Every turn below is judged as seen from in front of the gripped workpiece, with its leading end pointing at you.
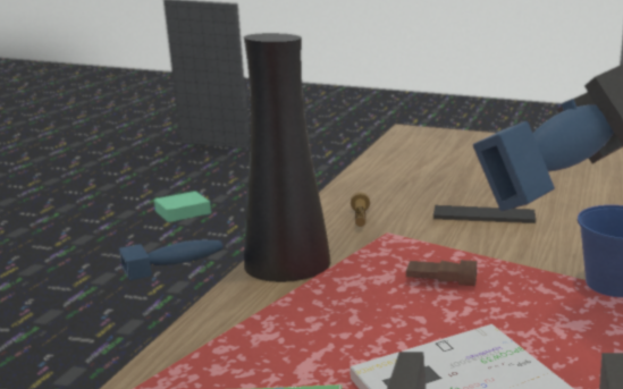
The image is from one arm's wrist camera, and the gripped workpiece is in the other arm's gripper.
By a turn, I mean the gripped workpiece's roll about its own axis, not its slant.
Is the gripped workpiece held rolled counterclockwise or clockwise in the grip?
clockwise

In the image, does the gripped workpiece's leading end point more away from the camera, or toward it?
toward
